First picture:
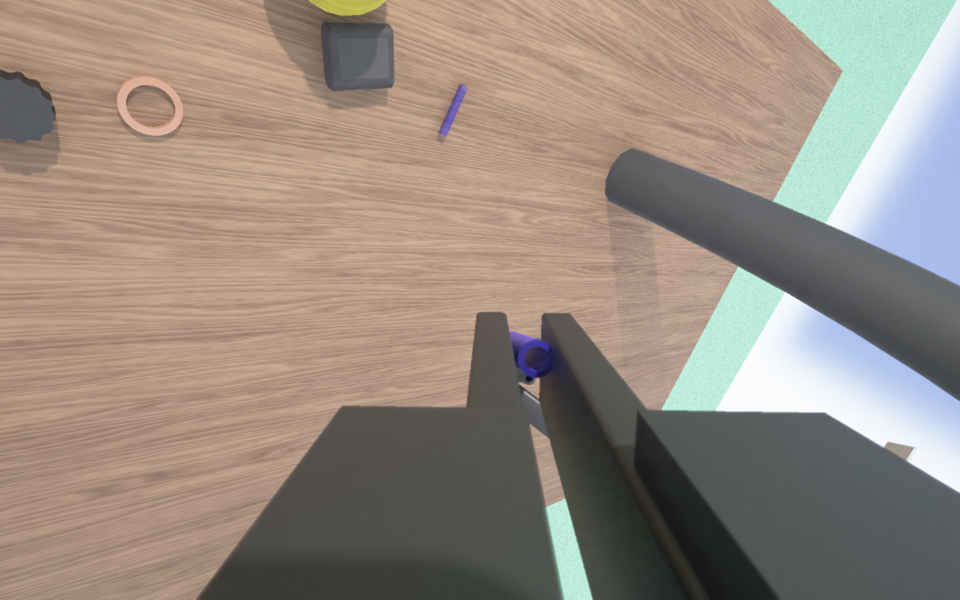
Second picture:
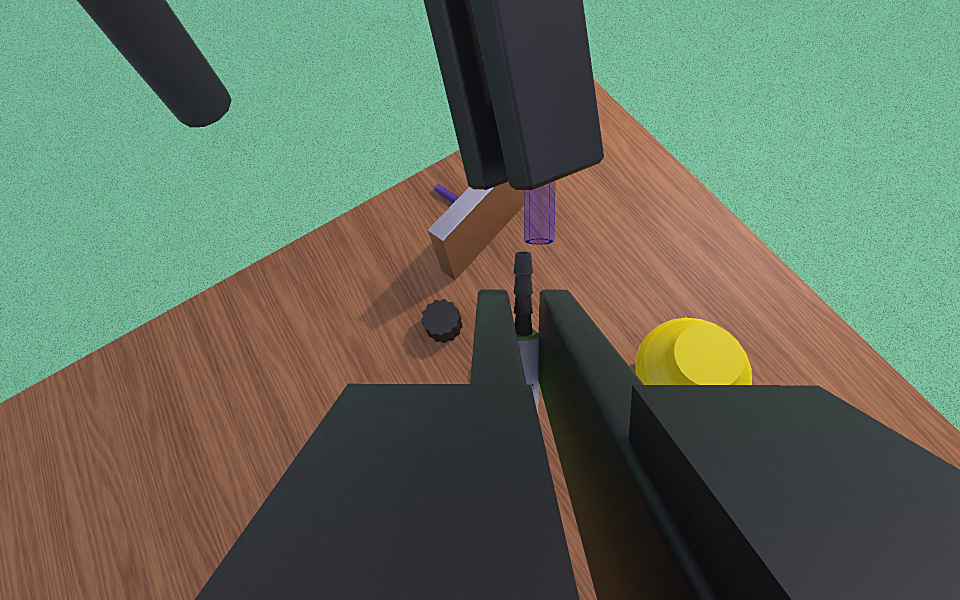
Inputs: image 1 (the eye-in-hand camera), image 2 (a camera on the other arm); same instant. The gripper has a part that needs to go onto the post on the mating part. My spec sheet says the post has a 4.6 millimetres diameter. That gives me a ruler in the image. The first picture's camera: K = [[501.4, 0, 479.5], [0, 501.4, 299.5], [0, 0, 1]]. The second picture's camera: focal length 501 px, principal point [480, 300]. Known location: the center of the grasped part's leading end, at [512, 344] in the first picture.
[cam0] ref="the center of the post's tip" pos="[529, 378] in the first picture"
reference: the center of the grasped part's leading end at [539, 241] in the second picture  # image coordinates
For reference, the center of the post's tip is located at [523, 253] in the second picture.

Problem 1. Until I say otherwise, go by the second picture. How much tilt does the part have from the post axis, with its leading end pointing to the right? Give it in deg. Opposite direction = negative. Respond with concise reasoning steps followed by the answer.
Leading end at [539, 241]
10 mm back along its center line: [539, 200]
If it were straight, that would be at [539, 200]
The difference has a component of 0.1 px to the left
At about 4.19 px/mm, that's 0.1 / 4.19 = 0.0 mm
Its tail end leans asin(0.0 / 10) = 0° that way
So: 0
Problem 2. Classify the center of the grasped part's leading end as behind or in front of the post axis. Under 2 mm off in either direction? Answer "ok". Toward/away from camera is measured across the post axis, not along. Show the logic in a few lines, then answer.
Leading end at [539, 241], post at [523, 253]
Gap along the axis ≈ 0.6 mm
Pushed straight on, it lands at [539, 243]
Its miss has a component of 9.3 px away from the viewer
Scale that way ≈ 0.93 px/mm
Offset = 9.3 / 0.93 = 10.0 mm
So: Behind
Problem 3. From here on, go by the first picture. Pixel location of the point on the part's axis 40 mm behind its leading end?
[535, 358]
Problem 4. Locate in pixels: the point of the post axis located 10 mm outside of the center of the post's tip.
[535, 383]
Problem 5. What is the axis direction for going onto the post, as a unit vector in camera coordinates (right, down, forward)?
[-0.05, 0.03, 1.00]
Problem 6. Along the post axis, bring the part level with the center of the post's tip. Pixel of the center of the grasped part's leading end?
[511, 344]
